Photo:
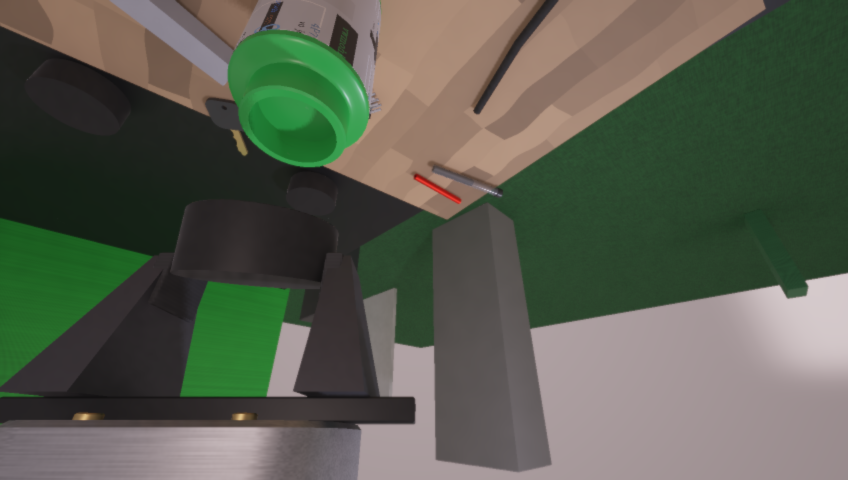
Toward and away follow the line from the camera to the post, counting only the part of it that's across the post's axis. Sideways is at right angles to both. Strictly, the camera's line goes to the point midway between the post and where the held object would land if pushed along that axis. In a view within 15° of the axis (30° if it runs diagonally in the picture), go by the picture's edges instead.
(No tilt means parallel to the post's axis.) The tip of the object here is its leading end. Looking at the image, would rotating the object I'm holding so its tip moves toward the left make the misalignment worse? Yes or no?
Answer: Yes

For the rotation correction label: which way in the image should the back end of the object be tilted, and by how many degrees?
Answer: Left, 5°

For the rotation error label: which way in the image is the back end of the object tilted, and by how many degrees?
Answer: Right, 5°

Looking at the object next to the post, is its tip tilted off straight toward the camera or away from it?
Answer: Its tip is tilted off toward the camera.
